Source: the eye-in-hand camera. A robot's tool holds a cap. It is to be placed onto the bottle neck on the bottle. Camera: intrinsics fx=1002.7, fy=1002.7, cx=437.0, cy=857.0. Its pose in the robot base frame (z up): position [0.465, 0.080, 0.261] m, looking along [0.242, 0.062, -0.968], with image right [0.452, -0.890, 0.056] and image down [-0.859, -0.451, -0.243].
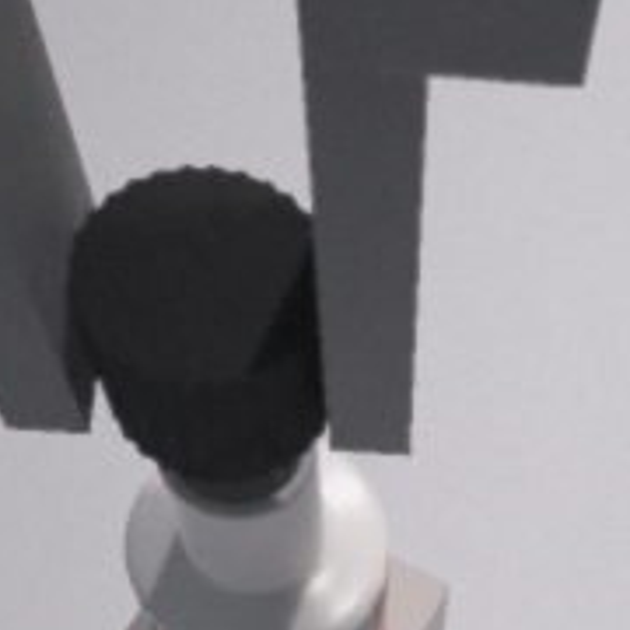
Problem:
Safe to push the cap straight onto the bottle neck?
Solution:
Yes. It's lined up and straight, so guide it straight on.

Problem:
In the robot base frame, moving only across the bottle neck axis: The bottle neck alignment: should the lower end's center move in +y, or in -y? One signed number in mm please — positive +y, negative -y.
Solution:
0

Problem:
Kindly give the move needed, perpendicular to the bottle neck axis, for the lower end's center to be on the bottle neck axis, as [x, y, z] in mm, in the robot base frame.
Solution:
[0.0, 0.1, 0.0]

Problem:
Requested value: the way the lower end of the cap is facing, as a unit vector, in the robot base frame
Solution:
[0.00, 0.01, -1.00]
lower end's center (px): [223, 383]
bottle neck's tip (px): [236, 446]
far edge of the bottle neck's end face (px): [222, 380]
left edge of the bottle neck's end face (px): [158, 459]
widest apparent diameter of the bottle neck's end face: 157 px
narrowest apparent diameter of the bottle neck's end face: 135 px
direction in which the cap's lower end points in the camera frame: [-0.07, 0.24, 0.97]
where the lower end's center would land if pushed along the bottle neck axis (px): [237, 446]
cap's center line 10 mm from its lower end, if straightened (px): [210, 319]
